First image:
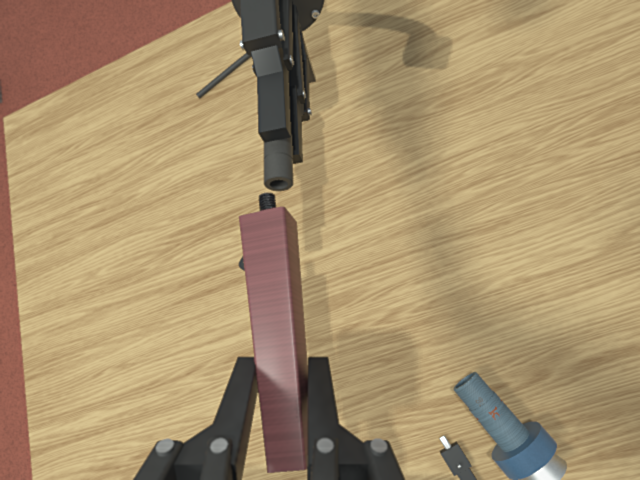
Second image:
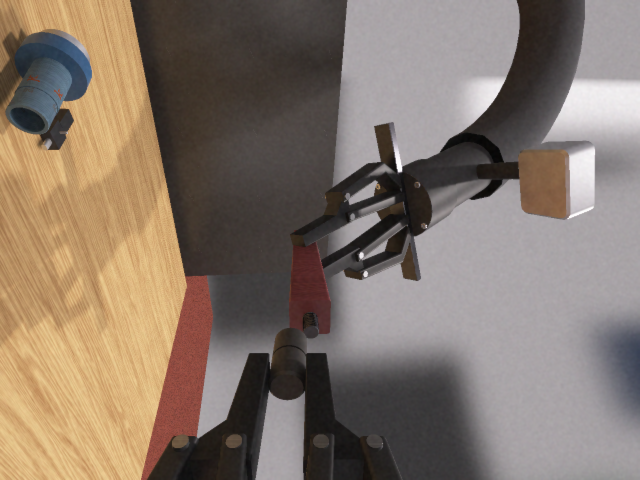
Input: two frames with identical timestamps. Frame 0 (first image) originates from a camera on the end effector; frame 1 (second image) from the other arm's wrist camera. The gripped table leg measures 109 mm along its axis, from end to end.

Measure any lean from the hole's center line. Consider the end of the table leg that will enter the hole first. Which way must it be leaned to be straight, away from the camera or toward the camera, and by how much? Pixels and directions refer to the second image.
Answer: Toward the camera, 3°
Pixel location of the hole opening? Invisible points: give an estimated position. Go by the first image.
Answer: (278, 184)
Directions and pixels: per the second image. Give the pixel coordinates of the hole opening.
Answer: (291, 340)
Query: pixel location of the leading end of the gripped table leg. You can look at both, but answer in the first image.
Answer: (266, 196)
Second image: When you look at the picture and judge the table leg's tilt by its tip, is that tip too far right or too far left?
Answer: The tip is too far right.
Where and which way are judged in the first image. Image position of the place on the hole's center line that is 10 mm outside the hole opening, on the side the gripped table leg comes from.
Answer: (279, 202)
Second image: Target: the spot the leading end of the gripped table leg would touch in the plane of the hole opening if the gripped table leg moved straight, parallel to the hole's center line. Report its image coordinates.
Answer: (310, 346)
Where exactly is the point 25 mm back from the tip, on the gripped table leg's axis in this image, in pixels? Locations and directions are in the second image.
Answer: (308, 302)
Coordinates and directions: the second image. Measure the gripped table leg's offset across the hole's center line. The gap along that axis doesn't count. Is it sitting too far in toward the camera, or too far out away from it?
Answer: Too far out away from it
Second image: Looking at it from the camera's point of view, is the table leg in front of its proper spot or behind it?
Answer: behind
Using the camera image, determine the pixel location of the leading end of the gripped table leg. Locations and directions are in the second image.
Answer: (311, 332)
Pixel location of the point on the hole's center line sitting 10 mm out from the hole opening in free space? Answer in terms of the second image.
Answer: (292, 327)
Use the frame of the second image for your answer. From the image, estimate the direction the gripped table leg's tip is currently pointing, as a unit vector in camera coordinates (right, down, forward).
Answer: [0.05, 0.43, -0.90]
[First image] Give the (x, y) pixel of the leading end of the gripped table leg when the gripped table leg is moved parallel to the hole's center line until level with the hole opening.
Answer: (266, 176)
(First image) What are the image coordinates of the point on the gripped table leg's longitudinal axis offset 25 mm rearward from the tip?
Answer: (271, 247)
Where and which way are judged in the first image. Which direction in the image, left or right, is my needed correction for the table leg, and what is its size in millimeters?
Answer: Right, 5.6 mm
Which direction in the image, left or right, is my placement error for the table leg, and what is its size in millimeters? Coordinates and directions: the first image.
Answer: Left, 5.6 mm
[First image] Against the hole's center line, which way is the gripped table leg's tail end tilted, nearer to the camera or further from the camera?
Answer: Further
